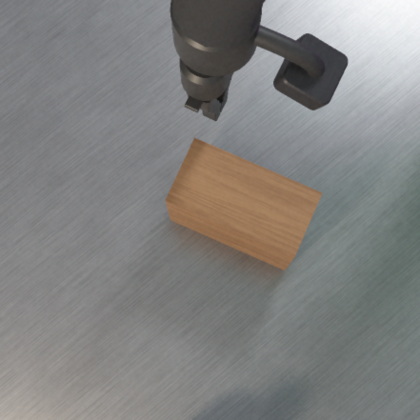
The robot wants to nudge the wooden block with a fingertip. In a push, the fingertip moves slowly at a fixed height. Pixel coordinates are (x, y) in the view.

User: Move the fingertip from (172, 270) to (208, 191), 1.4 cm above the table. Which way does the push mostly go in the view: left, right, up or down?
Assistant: up

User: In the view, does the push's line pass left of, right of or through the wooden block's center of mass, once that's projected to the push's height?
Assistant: Left of it

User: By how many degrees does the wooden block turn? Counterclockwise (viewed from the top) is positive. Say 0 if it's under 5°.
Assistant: -46
